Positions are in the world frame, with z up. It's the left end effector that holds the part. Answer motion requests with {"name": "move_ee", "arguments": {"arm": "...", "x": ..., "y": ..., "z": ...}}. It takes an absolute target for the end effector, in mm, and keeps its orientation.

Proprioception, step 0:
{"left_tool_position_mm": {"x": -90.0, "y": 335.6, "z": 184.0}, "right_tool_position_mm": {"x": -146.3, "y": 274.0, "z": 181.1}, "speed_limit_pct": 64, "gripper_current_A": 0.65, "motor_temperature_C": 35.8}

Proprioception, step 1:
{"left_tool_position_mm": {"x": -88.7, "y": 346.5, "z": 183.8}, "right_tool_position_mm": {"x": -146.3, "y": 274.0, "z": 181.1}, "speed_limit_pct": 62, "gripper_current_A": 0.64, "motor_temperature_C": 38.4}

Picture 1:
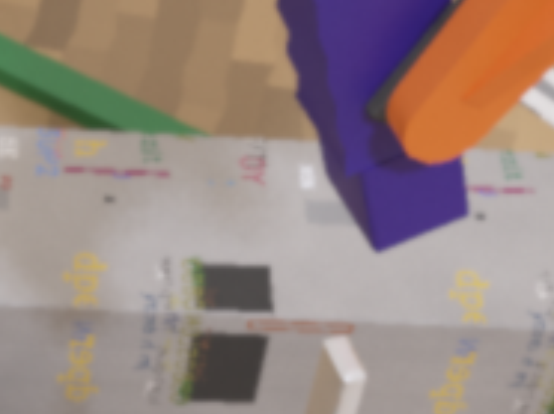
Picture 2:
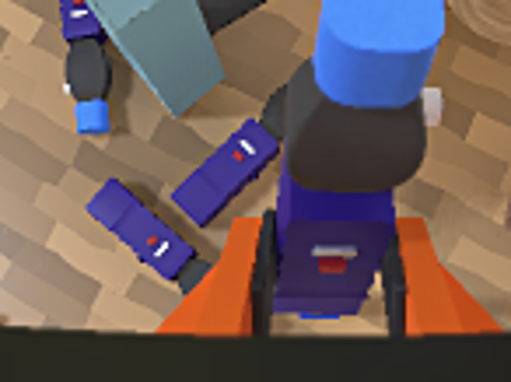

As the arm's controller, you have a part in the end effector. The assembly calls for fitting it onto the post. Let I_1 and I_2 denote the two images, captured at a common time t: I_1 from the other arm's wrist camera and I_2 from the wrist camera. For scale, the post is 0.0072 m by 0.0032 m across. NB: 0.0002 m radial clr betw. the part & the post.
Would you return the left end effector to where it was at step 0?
{"name": "move_ee", "arguments": {"arm": "left", "x": -90.0, "y": 335.6, "z": 184.0}}

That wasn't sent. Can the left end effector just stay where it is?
{"name": "move_ee", "arguments": {"arm": "left", "x": -88.7, "y": 346.5, "z": 183.8}}

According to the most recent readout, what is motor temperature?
38.4 C
